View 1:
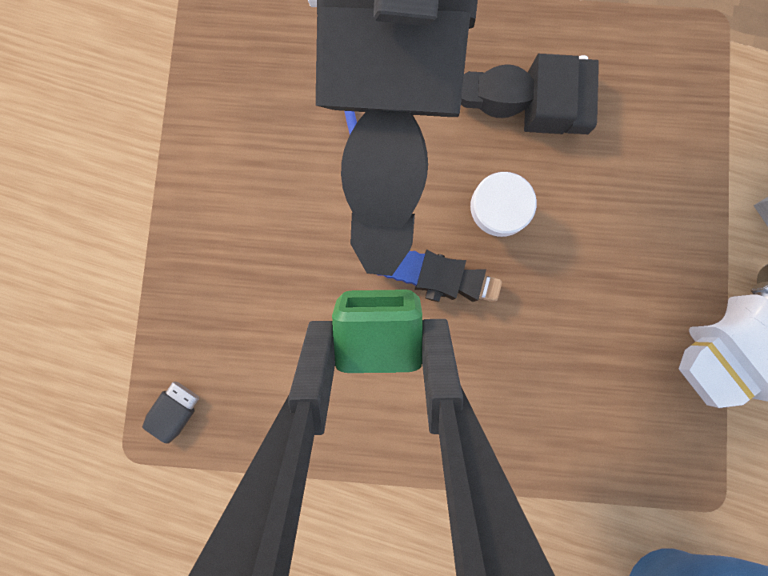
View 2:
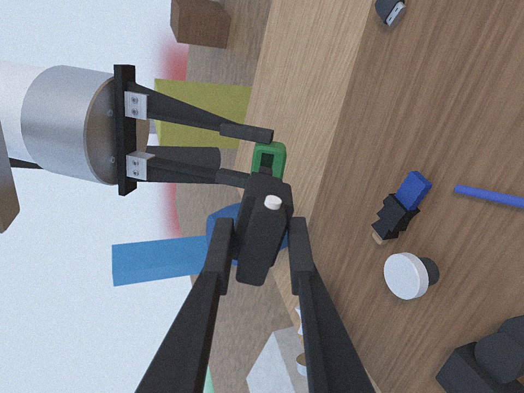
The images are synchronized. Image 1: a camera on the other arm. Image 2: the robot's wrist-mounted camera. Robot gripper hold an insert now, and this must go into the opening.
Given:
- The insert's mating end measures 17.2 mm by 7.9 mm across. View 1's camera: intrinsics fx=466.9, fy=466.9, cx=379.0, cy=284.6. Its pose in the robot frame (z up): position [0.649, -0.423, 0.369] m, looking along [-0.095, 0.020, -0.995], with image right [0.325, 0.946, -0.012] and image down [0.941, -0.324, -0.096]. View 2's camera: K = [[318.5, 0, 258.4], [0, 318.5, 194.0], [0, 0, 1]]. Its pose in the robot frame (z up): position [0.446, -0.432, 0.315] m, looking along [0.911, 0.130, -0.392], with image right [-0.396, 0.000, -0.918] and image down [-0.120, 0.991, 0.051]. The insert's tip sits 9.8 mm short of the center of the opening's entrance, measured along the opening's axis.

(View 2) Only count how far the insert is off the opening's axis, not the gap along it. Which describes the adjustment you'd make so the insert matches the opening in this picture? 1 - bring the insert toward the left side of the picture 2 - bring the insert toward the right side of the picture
2
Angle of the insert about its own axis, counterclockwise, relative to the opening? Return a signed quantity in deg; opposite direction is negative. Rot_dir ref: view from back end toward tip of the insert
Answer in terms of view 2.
-7
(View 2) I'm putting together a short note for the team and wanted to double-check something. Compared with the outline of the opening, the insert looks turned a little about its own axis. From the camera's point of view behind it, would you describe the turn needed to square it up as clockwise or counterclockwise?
Counterclockwise
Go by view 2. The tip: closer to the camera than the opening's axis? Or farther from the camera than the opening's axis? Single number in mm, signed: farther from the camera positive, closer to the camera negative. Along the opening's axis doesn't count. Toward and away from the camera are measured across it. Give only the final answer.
1.7
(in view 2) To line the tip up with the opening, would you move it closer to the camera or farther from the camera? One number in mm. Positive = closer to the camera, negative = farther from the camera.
1.7
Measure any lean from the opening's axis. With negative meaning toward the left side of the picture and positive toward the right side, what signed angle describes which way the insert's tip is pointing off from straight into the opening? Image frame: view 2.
-2°
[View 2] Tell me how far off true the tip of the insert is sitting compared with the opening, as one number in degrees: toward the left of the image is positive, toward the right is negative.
2°
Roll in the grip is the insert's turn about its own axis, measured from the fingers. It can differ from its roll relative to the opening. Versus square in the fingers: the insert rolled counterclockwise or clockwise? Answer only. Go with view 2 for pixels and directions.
Clockwise
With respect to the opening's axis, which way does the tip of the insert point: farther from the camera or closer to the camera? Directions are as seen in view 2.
Closer
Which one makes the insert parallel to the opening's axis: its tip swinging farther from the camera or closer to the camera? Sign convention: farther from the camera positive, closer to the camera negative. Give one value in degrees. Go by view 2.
5
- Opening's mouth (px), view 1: (375, 301)
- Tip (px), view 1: (380, 273)
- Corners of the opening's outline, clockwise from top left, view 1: (347, 297), (403, 296), (404, 306), (345, 307)
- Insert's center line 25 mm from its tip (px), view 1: (385, 187)
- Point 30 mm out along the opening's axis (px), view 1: (371, 204)
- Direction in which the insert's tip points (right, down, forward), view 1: [-0.06, 0.95, 0.31]
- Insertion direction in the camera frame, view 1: [0.03, 0.94, 0.33]
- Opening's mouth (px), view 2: (266, 166)
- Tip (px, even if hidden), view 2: (262, 173)
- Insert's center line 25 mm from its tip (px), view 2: (261, 191)
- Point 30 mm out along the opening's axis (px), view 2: (264, 182)
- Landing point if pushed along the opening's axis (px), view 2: (263, 168)
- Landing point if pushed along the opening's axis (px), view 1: (381, 303)
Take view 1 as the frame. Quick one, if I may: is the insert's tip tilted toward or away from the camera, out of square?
Toward
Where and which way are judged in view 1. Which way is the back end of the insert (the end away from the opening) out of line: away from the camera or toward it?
Away from the camera
